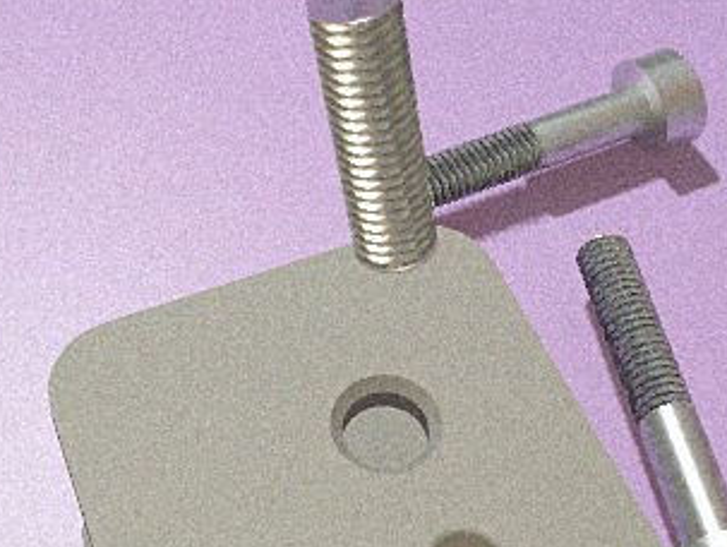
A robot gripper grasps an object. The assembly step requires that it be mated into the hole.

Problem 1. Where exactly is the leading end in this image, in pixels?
(396,245)

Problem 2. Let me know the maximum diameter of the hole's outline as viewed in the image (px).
87

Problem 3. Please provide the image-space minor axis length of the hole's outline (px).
76

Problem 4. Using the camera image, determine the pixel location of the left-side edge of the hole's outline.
(342,419)

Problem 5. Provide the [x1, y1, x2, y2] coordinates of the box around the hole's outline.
[342, 385, 429, 462]

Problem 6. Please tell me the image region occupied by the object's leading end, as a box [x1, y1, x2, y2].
[354, 216, 437, 275]

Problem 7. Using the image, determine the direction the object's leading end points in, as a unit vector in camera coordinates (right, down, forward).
[0.16, 0.80, 0.58]

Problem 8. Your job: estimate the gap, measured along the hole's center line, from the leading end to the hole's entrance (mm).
38.3

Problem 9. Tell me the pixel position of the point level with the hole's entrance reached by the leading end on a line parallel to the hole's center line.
(385,423)

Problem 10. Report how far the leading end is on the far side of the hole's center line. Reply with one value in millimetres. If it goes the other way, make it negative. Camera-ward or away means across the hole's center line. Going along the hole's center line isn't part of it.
0.0

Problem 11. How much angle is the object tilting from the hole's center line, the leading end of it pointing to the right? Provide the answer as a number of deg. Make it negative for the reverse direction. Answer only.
10

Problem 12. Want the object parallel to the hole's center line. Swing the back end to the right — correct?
yes

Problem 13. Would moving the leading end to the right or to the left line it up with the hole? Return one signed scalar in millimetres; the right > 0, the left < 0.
0.0

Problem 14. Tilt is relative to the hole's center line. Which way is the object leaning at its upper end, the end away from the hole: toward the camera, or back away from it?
Back away from it

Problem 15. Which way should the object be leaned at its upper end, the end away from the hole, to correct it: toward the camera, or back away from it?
Toward the camera
